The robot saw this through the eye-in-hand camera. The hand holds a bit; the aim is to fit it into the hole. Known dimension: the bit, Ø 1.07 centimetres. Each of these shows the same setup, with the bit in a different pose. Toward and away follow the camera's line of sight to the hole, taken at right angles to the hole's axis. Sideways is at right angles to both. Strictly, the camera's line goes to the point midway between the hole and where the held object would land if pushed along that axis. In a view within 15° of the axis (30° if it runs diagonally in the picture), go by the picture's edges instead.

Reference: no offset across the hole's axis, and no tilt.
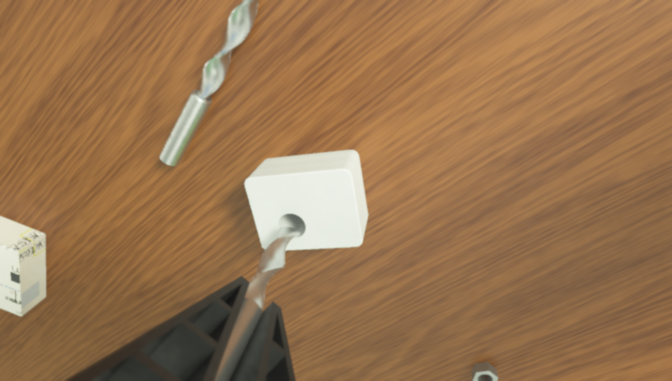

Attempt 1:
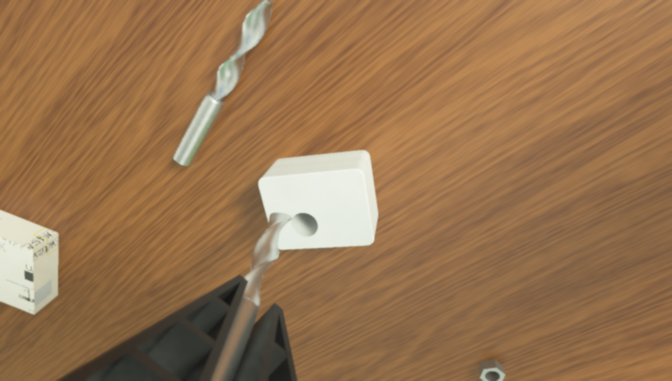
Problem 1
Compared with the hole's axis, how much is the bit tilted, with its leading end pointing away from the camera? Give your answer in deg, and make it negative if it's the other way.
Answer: -6
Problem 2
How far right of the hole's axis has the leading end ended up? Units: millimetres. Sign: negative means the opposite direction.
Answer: -11.7
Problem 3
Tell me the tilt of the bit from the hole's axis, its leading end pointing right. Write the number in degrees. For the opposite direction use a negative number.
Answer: -6
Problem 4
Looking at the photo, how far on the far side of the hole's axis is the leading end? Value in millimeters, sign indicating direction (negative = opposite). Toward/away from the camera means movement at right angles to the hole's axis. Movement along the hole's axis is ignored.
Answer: -4.5
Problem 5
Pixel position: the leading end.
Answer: [281, 216]
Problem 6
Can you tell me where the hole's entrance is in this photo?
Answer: [304, 224]
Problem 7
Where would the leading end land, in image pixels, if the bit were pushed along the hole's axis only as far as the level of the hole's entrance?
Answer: [287, 206]
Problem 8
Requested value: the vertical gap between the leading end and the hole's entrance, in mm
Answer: 10.0
